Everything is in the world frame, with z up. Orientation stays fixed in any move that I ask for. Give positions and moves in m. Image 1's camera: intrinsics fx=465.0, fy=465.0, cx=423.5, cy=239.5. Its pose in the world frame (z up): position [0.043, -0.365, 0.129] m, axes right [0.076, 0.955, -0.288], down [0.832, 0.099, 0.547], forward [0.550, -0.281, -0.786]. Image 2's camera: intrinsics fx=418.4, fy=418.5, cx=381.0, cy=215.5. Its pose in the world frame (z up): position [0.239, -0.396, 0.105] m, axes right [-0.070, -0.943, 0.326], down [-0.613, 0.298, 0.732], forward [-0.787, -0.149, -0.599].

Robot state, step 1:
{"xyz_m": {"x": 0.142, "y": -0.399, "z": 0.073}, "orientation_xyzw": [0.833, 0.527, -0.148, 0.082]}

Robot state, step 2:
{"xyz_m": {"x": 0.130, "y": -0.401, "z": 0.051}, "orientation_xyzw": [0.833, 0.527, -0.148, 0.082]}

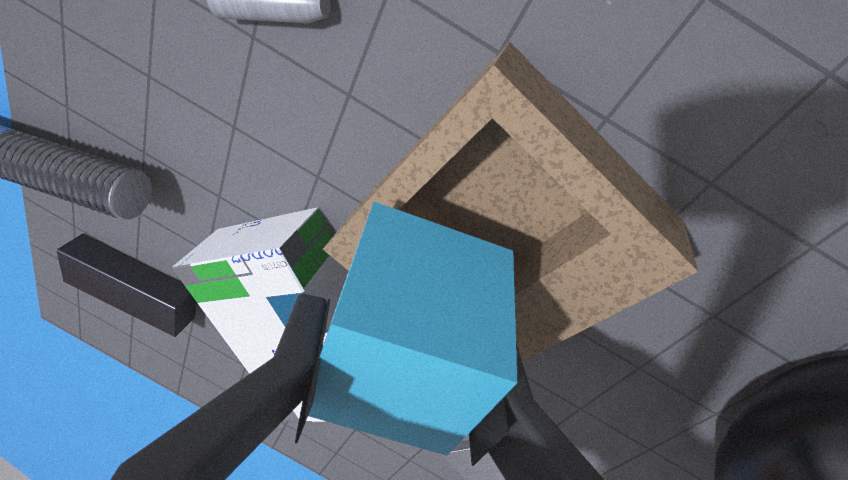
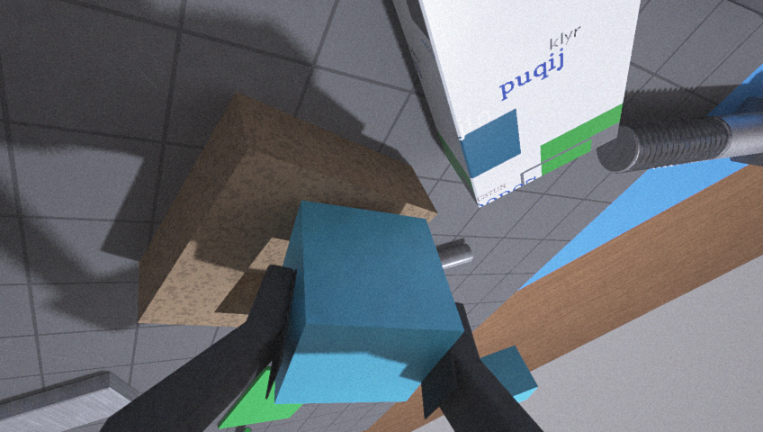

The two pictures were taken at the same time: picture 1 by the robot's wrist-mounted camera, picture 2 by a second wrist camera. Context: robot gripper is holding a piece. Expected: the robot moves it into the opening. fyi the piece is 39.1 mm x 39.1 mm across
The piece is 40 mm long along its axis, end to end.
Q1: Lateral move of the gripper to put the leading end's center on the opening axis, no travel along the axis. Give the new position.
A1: {"x": 0.114, "y": -0.381, "z": 0.051}
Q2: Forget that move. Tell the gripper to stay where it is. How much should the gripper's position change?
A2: {"x": 0.000, "y": 0.000, "z": 0.000}
